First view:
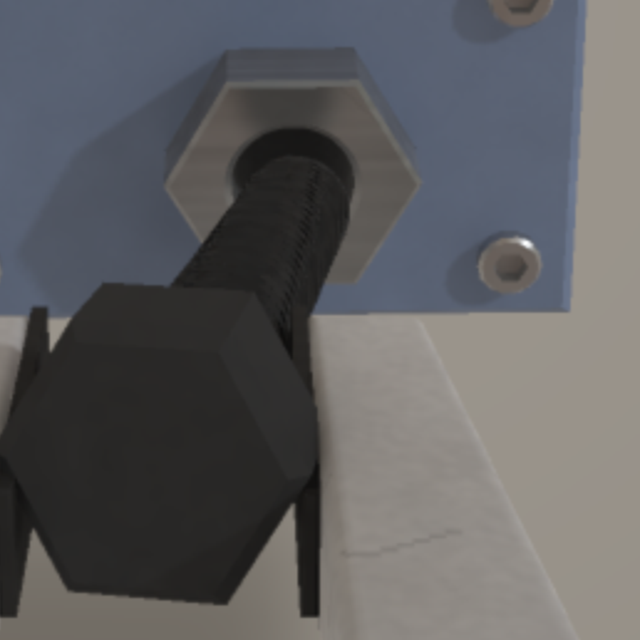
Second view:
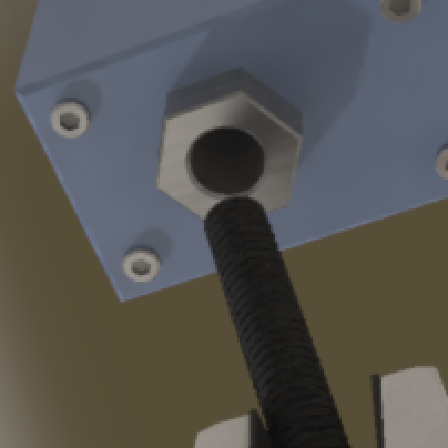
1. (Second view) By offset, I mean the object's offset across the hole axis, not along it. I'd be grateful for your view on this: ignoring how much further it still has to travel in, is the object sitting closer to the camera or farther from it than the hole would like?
farther

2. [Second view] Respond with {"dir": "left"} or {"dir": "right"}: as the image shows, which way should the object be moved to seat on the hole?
{"dir": "left"}

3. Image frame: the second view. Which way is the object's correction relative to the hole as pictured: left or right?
Left

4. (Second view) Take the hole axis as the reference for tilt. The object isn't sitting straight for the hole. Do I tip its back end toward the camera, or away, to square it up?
Toward

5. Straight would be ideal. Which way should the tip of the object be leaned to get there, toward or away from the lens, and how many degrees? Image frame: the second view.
Away from the lens, 9°

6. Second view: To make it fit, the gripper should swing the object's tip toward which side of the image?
Right
